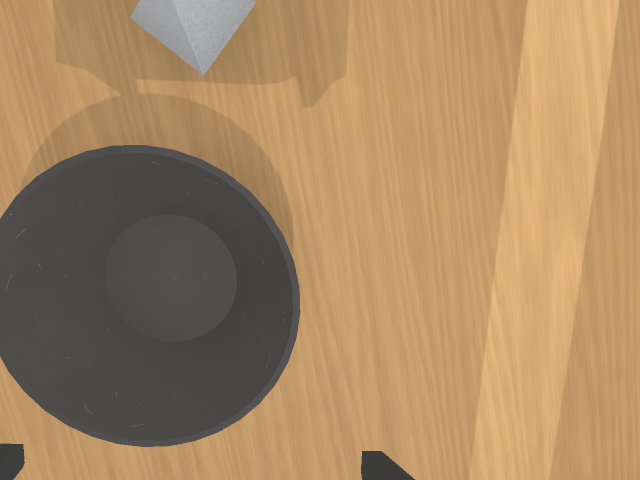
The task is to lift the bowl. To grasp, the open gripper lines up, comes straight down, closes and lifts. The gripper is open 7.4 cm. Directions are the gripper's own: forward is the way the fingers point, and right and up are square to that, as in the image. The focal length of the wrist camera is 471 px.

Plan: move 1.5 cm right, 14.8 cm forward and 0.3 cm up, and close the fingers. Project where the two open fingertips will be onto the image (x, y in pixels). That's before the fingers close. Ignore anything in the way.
(219, 274) and (359, 279)

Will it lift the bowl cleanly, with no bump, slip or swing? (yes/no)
no
